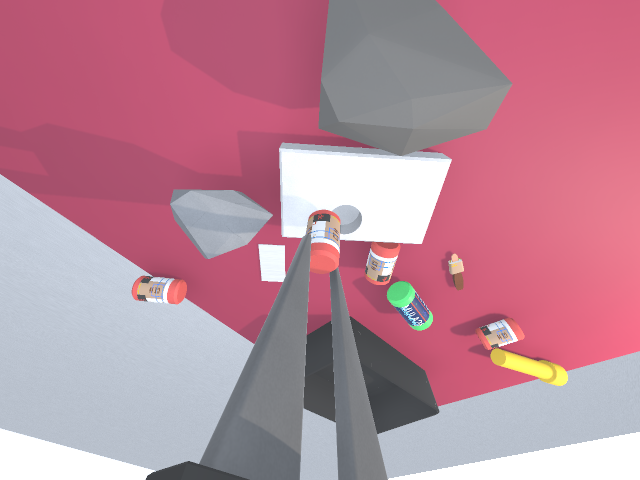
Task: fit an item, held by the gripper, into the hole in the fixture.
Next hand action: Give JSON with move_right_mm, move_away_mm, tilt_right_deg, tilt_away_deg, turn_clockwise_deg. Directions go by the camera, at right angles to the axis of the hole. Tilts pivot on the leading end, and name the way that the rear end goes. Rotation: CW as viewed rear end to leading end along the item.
{"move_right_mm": 15.2, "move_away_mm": 5.8, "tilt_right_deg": 6, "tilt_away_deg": -13, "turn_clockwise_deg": 0}
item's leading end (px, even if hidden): (324, 220)
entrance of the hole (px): (345, 220)
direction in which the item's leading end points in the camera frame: [0.08, -0.74, 0.67]
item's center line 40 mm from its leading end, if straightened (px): (325, 253)
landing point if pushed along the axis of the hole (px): (324, 215)
